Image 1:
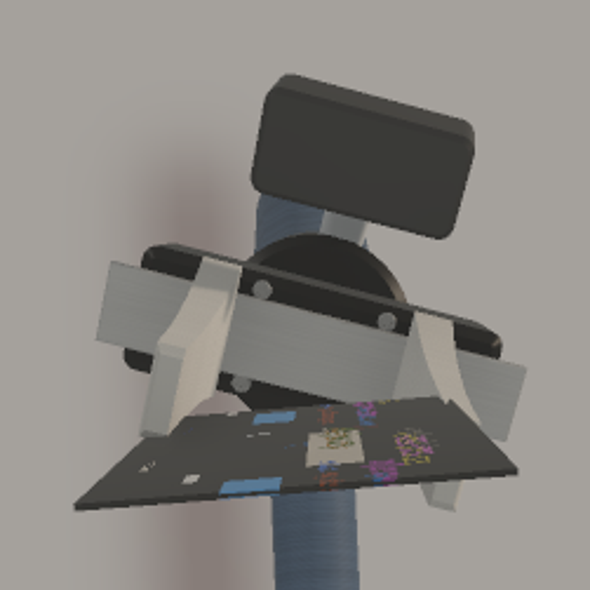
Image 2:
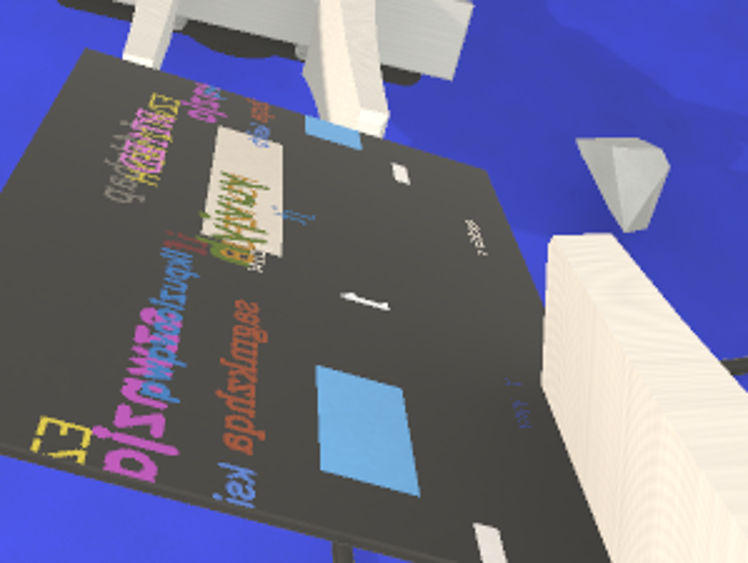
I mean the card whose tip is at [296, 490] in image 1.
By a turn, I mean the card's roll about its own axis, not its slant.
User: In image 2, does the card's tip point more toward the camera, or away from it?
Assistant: away
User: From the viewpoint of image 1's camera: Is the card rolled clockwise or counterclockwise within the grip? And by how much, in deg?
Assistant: counterclockwise, 19°
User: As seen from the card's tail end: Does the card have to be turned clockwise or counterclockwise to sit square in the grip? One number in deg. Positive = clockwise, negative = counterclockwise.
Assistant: -19
